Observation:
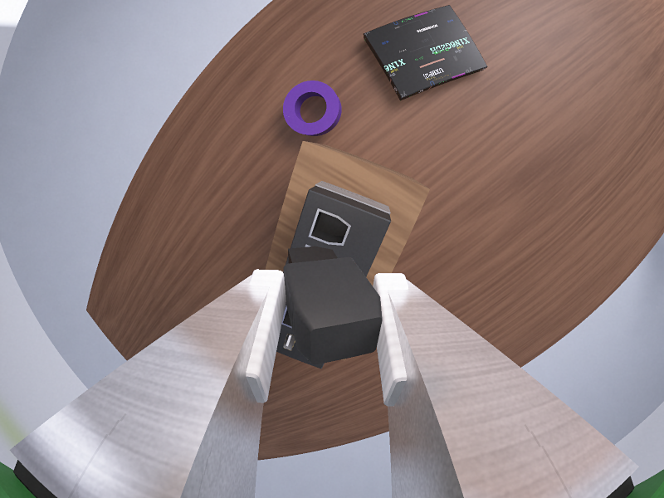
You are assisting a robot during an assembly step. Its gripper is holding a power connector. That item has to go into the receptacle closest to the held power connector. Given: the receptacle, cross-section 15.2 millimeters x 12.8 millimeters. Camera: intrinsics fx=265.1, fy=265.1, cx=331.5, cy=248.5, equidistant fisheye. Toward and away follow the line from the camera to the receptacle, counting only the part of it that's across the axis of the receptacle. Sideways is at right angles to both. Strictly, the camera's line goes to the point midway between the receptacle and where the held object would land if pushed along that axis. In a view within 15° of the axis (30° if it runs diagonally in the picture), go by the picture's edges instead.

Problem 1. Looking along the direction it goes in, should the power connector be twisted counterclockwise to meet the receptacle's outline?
No.
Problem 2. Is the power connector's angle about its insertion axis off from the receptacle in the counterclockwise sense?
Yes.
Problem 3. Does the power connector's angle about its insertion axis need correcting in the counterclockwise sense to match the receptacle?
No.
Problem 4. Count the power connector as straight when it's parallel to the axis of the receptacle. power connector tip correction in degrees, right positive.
25
